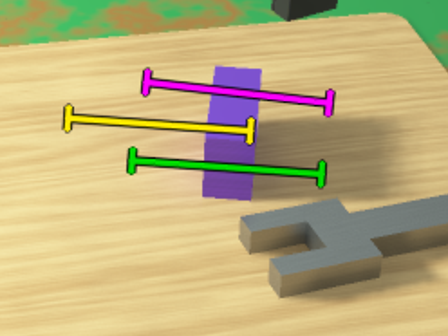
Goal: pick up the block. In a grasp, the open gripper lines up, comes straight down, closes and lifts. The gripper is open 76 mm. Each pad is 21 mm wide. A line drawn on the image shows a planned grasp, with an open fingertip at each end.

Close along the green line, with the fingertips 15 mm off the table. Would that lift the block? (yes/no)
yes
